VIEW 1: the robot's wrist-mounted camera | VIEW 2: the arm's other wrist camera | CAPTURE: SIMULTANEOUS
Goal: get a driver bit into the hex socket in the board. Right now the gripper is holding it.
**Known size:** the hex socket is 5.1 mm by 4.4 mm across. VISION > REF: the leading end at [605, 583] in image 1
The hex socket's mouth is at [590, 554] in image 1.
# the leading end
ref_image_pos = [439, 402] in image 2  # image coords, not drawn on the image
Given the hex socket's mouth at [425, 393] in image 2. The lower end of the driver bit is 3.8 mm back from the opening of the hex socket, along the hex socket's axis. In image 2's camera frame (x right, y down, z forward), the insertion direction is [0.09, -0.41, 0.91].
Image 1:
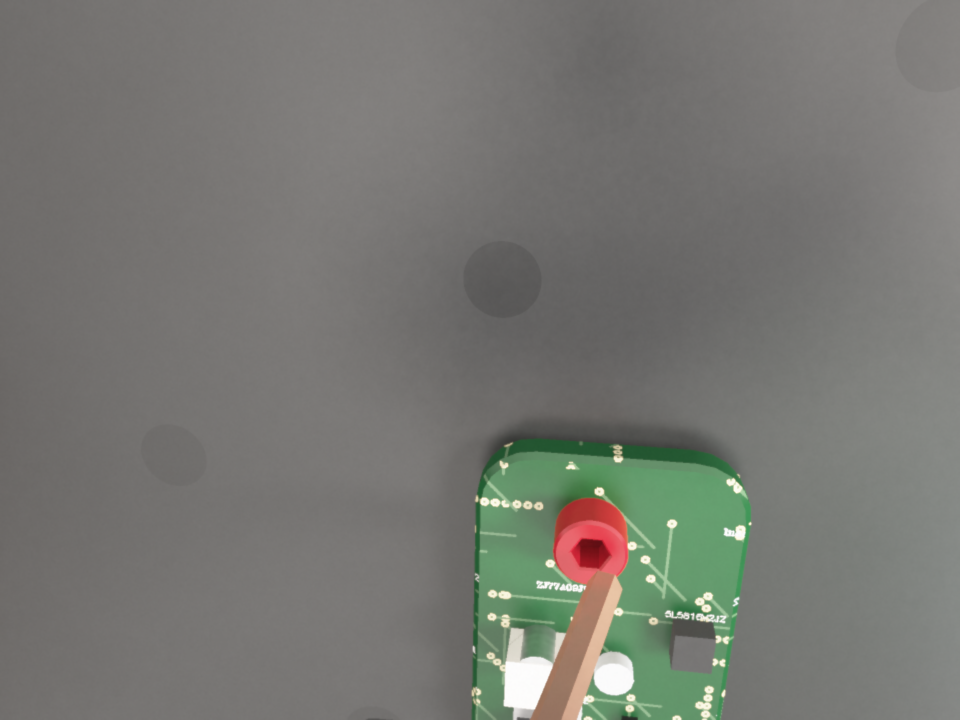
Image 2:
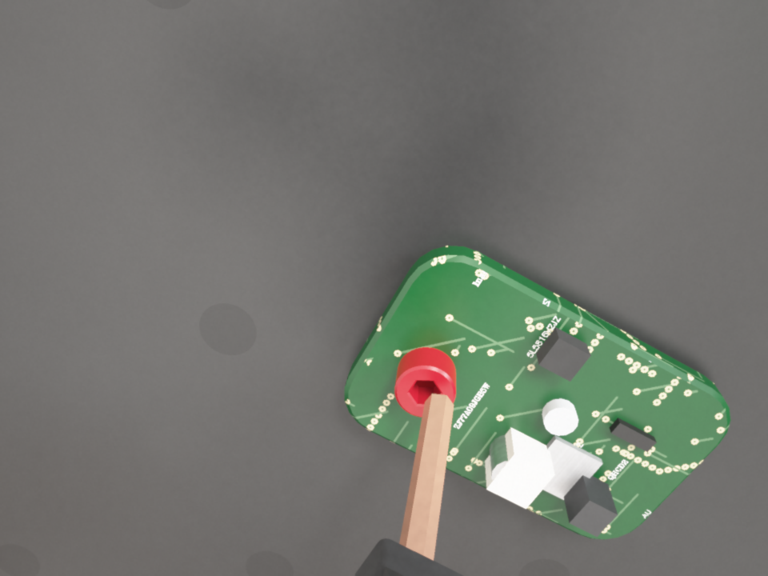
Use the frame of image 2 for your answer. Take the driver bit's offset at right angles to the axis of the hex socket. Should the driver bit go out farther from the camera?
Yes
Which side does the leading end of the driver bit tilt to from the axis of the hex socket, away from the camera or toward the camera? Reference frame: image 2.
toward
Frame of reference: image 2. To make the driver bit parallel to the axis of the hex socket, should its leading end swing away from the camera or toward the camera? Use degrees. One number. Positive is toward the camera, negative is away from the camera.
-12.2
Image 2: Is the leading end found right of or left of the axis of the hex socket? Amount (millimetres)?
2 mm right
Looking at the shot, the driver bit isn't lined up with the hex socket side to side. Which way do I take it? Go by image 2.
Left
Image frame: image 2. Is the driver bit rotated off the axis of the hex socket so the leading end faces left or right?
right
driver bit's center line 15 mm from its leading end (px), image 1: [575, 662]
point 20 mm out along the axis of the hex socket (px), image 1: [588, 659]
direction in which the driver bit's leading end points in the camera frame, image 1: [0.35, -0.35, 0.87]
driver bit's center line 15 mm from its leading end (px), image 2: [426, 482]
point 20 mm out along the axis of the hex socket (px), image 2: [418, 477]
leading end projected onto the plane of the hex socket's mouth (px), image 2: [439, 388]
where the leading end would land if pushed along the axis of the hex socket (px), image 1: [605, 566]
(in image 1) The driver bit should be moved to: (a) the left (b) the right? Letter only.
a
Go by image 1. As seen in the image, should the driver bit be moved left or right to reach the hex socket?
Left
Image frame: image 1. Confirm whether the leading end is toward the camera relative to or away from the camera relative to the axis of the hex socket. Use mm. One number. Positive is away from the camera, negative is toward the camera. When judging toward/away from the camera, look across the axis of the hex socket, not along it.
2
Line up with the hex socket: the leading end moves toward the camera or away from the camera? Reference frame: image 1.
toward
